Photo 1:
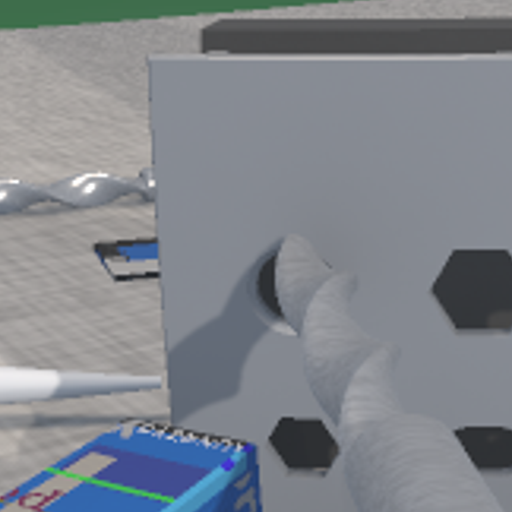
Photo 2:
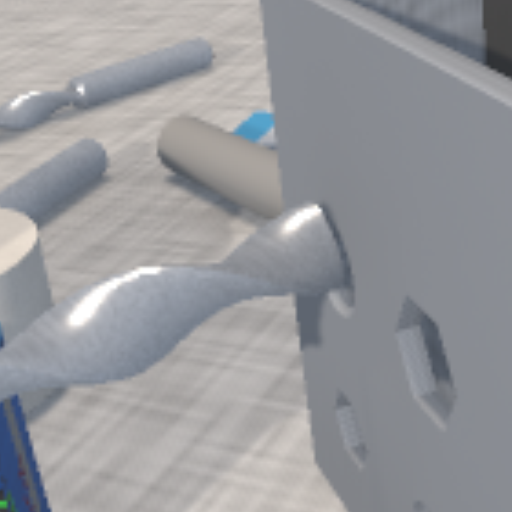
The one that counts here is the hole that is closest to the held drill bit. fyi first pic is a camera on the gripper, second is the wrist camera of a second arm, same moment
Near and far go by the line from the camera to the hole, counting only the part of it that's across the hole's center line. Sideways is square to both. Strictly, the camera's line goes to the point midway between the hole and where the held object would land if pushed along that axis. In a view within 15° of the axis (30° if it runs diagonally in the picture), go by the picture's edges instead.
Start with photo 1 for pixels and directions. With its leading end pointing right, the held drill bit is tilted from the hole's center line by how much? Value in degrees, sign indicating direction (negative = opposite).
-15

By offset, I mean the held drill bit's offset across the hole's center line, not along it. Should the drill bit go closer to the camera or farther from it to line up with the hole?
Farther

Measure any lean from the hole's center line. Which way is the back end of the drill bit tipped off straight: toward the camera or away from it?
The back end is tipped toward the camera.
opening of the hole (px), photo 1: [293, 291]
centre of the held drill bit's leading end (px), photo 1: [307, 267]
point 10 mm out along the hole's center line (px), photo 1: [280, 313]
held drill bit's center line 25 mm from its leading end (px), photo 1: [333, 321]
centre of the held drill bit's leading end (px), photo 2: [324, 244]
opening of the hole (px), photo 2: [333, 264]
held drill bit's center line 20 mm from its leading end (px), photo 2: [189, 299]
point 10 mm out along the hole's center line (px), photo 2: [260, 283]
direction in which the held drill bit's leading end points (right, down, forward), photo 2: [0.77, -0.29, 0.57]
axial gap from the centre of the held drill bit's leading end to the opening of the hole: 1.7 mm
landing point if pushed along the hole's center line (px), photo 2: [337, 241]
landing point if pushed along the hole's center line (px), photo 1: [309, 263]
